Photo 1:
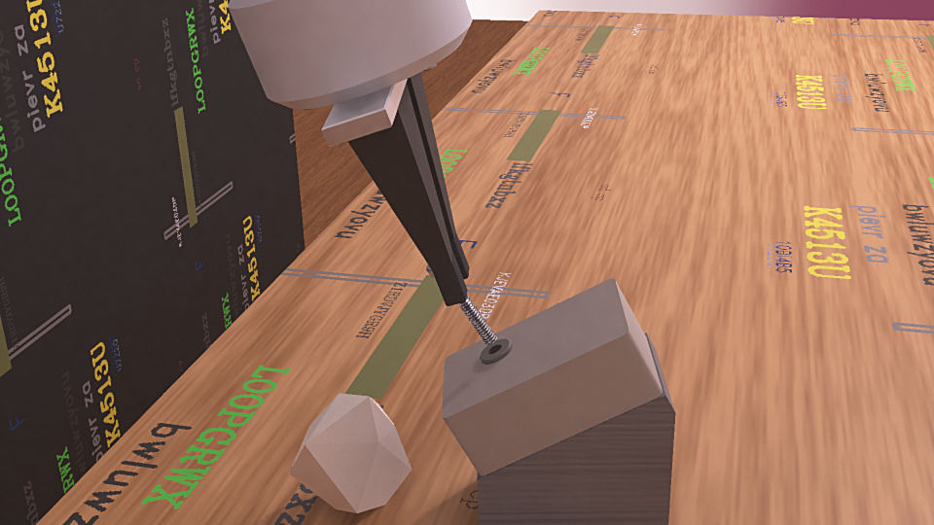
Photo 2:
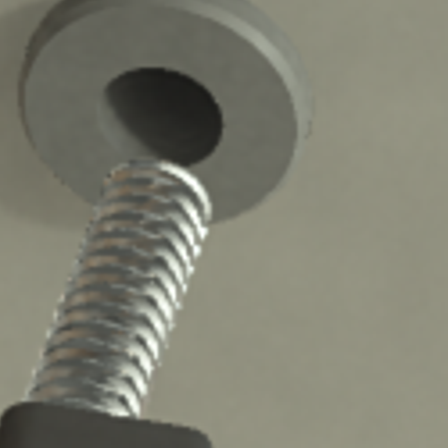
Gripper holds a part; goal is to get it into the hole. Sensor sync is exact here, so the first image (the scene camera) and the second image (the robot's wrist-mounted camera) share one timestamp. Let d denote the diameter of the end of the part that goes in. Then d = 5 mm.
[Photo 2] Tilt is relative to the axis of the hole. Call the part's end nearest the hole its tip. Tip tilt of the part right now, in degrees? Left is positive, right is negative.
-3°
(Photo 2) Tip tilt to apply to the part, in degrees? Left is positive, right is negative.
+3°
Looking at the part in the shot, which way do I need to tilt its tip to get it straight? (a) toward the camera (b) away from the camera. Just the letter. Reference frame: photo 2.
b
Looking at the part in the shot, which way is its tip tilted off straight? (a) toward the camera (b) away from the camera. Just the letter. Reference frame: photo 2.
a
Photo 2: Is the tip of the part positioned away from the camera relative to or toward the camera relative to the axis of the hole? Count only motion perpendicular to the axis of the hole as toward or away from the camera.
Away
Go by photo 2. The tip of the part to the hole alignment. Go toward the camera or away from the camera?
Toward
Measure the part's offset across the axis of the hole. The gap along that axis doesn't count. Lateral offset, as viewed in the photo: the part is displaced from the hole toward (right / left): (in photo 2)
Right
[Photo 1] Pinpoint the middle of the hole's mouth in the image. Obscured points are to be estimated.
(494, 349)
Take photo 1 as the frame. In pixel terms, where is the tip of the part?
(491, 341)
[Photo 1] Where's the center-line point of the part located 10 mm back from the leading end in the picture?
(477, 320)
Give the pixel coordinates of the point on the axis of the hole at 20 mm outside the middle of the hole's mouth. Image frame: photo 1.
(468, 306)
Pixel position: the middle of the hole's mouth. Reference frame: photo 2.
(159, 119)
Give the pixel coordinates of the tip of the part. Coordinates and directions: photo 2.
(158, 198)
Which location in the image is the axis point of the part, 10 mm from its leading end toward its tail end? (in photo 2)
(102, 354)
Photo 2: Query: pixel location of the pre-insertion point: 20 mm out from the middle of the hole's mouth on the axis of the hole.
(70, 427)
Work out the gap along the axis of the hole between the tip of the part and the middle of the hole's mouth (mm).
4.0 mm
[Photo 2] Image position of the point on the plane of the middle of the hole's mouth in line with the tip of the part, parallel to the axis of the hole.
(174, 141)
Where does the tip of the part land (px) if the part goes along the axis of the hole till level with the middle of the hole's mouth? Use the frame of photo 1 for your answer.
(496, 349)
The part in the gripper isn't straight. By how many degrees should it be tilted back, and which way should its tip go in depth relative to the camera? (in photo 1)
2°, tip toward the camera
